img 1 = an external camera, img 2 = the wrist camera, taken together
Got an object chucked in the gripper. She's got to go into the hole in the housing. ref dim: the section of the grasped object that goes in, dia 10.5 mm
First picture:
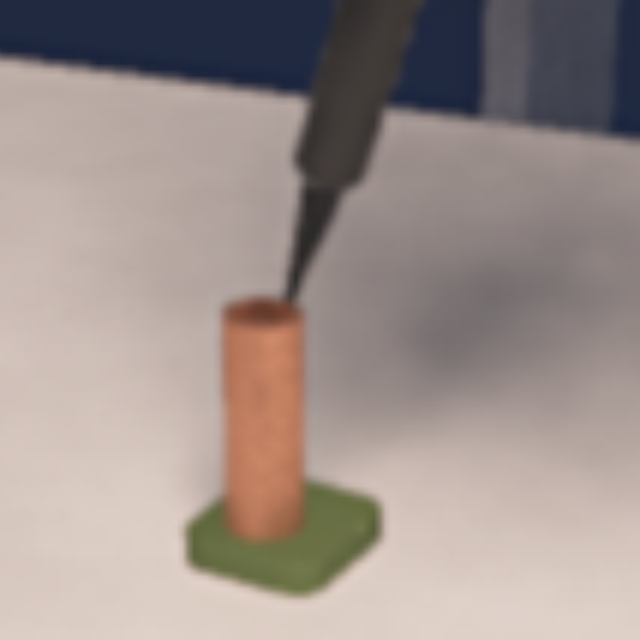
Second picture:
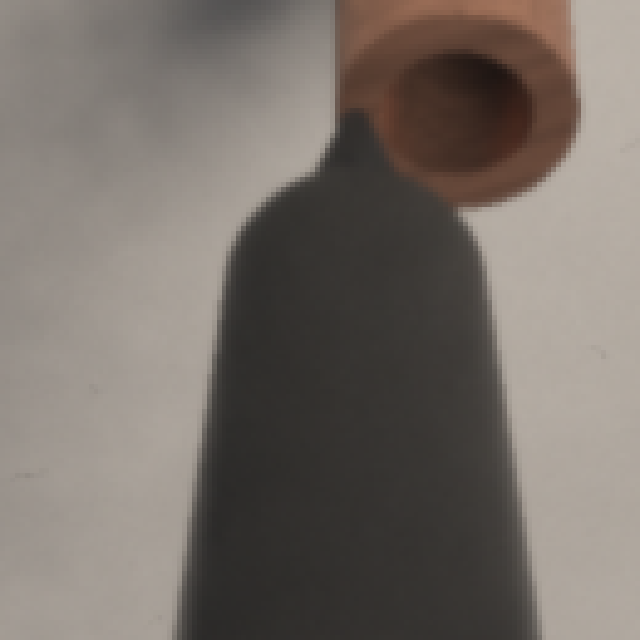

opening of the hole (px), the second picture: (457, 114)
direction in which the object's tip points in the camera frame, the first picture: [-0.32, 0.69, 0.65]
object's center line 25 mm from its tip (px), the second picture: (355, 229)
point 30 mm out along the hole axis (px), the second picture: (469, 403)
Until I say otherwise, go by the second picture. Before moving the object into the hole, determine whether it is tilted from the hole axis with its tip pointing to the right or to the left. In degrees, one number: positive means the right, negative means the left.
-1
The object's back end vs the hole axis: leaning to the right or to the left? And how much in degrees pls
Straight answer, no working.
right, 1 deg
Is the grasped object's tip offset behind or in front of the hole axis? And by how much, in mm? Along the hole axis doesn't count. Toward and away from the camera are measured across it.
behind, 0.2 mm
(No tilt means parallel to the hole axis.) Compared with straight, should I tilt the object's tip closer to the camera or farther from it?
Closer to the camera.
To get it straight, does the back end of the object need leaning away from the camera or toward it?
Away from the camera
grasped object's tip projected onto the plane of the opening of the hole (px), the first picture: (288, 303)
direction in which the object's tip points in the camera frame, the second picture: [0.00, -0.25, 0.97]
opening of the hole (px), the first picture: (262, 312)
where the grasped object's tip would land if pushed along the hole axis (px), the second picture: (354, 118)
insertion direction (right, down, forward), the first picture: [-0.06, 0.89, 0.46]
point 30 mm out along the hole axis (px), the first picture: (261, 179)
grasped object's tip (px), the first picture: (288, 301)
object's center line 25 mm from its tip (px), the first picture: (315, 212)
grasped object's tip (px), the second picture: (354, 122)
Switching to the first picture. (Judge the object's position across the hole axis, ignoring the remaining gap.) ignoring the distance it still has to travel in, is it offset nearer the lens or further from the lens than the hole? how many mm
further from the lens, 4.7 mm
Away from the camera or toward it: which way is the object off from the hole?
away
